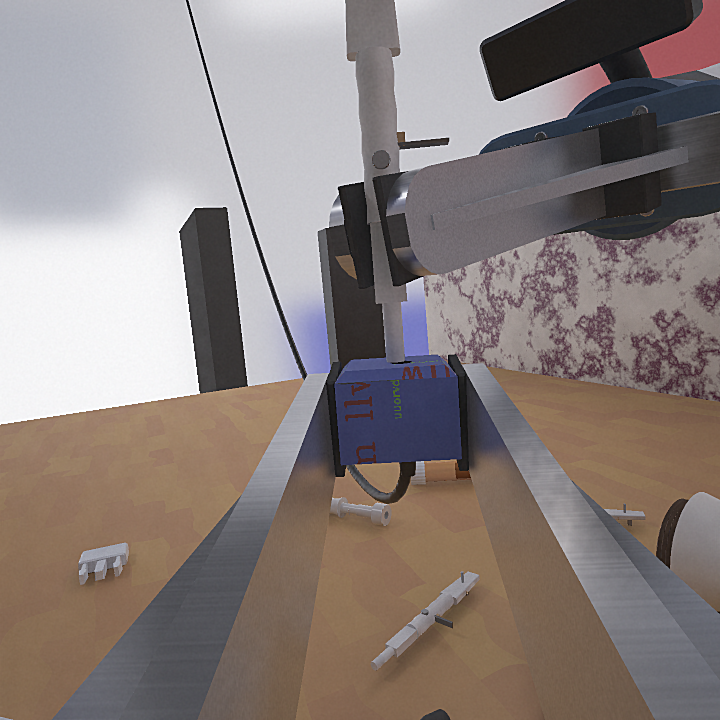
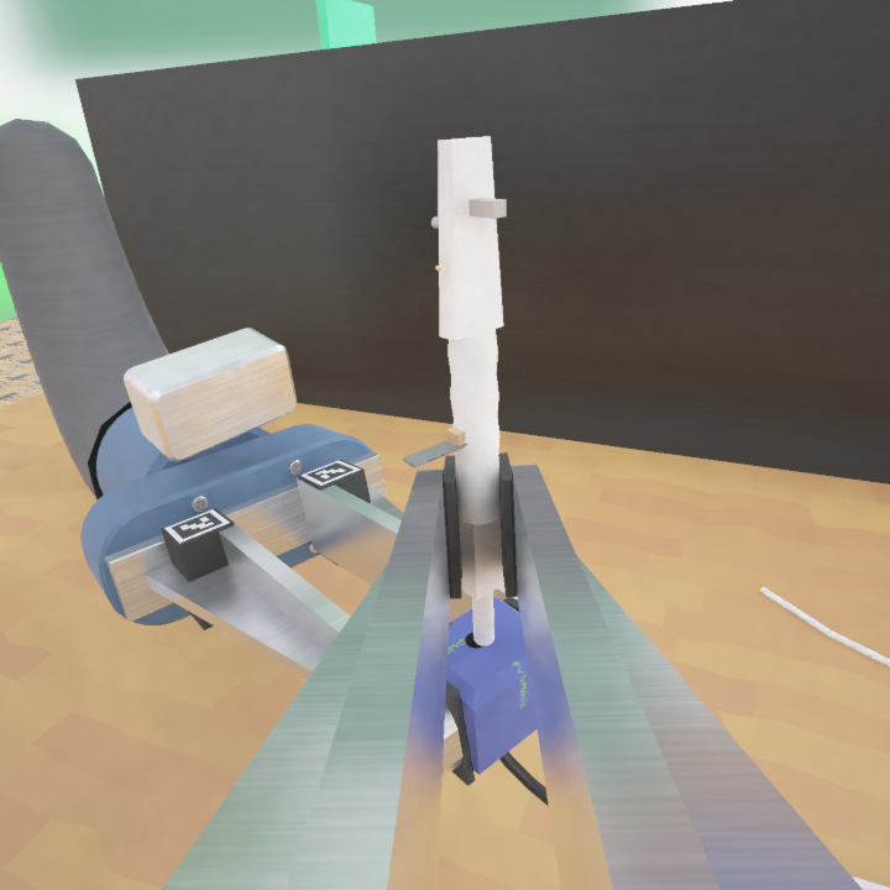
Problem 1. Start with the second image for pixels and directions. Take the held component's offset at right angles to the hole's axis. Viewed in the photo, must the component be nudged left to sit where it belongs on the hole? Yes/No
Yes

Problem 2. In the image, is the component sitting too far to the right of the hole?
Yes

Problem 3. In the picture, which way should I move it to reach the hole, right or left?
left
